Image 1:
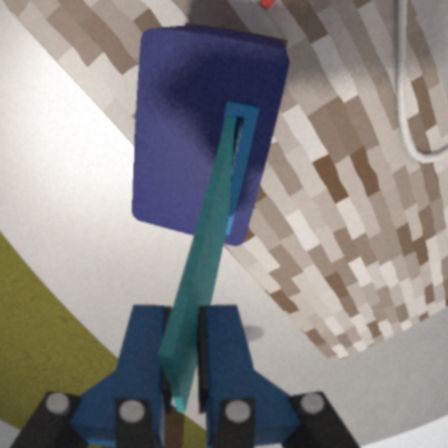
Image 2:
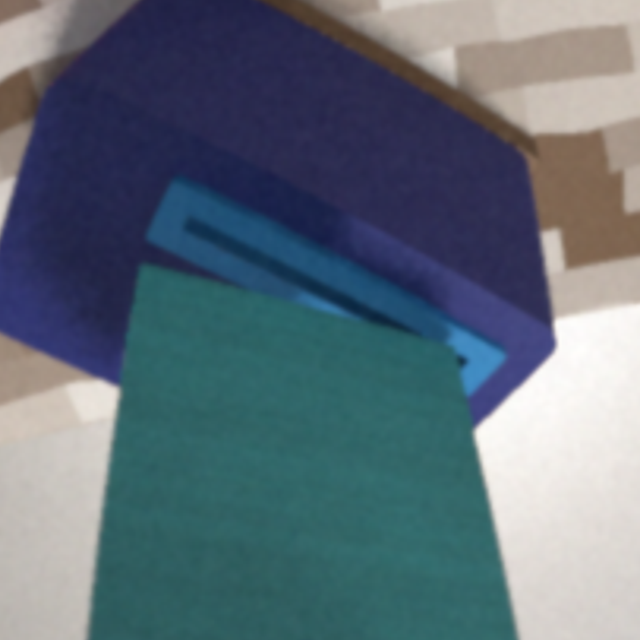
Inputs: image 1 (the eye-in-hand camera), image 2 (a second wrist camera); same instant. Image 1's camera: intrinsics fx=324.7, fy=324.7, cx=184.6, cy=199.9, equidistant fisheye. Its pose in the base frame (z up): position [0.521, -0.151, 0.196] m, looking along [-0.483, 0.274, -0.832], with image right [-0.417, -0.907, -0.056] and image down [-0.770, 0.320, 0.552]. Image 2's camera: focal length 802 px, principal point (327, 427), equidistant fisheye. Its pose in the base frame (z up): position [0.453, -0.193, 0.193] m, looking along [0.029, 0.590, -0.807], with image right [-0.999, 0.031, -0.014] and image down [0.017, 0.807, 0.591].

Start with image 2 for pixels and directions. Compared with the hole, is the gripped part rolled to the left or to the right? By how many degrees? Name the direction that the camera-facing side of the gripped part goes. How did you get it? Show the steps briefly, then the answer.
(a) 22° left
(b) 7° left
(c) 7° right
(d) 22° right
Across its tip, its midline runs from (140, 269) to (451, 350)
Matched to the hole, that would run from (146, 253) to (441, 362)
So it's rolled about 7° to the left
Answer: b
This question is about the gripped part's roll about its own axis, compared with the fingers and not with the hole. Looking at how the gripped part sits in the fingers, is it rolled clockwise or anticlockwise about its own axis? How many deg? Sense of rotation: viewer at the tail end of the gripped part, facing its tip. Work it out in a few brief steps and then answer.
Across its tip, its midline runs from (140, 269) to (451, 350)
Square in the fingers, that would run from (142, 263) to (447, 355)
So it's rolled about 2° anticlockwise
Answer: 2° anticlockwise
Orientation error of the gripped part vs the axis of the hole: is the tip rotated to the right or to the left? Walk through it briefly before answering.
Tip at (304, 310)
50 mm back along its center line: (321, 597)
If it were straight, that would be at (244, 586)
The difference has a component of 78.1 px to the right
At about 8.7 px/mm, that's 78.1 / 8.7 = 9.0 mm
Its tail end leans asin(9.0 / 50) = 10° that way, so its tip points to the left
Answer: left
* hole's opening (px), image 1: (228, 175)
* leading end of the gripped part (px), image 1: (228, 174)
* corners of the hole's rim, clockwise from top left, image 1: (236, 115), (244, 117), (221, 225), (215, 223)
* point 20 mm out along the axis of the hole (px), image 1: (220, 199)
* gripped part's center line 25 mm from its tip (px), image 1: (218, 217)
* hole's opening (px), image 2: (331, 296)
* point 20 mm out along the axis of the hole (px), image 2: (315, 380)
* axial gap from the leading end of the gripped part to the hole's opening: 6.7 mm
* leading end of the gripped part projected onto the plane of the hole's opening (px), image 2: (310, 285)
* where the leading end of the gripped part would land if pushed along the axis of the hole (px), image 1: (230, 167)
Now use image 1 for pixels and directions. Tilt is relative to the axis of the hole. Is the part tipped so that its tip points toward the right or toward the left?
Its tip points toward the left.
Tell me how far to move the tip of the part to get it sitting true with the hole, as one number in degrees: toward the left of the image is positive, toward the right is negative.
-4°
